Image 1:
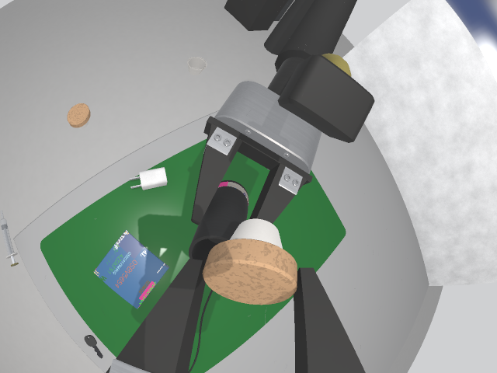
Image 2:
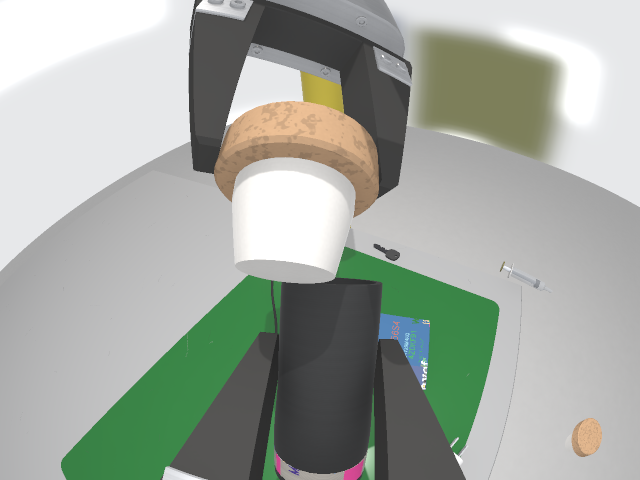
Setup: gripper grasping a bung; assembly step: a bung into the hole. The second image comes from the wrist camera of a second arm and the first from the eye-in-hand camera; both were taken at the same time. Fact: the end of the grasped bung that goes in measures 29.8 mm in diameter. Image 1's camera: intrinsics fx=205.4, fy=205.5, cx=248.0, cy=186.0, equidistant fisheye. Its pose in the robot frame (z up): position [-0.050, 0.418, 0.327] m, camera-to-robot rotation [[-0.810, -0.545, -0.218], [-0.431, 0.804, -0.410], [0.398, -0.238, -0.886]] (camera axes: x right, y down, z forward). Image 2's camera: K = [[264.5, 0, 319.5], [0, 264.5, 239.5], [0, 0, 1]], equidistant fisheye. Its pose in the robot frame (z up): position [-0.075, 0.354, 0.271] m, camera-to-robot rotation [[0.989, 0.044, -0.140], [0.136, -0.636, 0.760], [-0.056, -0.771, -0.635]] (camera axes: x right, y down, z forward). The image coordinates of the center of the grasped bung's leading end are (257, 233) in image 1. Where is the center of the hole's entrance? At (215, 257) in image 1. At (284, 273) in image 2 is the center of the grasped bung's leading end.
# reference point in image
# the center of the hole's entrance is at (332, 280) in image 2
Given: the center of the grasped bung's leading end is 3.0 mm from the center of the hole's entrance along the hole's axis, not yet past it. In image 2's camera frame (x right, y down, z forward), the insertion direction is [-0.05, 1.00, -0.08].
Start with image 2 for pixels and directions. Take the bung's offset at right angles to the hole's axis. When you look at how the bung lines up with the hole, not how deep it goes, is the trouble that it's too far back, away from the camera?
No
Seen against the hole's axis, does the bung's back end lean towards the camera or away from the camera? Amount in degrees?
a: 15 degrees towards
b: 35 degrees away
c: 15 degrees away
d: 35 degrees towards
c
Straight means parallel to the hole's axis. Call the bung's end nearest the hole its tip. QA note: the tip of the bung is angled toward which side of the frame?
Left
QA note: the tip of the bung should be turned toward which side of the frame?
Right
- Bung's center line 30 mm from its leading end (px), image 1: (249, 283)
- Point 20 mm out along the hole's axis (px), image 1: (210, 282)
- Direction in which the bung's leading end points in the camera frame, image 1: [0.16, -0.58, 0.80]
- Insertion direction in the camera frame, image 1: [0.02, -0.39, 0.92]
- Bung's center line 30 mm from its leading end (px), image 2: (299, 162)
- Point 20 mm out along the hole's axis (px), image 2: (335, 221)
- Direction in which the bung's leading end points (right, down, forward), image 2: [-0.08, 0.94, -0.34]
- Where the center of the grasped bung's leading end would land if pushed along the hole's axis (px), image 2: (284, 287)
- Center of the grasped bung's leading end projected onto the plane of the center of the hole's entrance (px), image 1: (257, 230)
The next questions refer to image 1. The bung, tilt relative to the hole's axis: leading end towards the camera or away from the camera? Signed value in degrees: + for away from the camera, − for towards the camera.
-14
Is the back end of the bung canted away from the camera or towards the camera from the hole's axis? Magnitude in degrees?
Away, 14 degrees
